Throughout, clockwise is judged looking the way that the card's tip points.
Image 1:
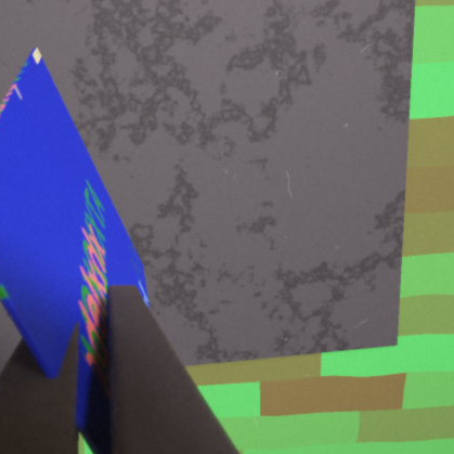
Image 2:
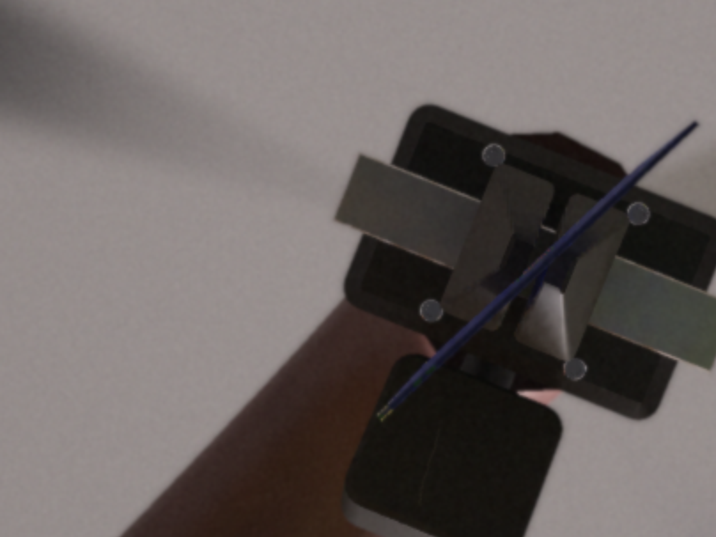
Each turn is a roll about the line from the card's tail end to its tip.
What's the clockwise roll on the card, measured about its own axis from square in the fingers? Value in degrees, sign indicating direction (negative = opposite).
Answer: -25
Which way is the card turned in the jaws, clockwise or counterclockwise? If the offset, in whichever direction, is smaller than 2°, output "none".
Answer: counterclockwise
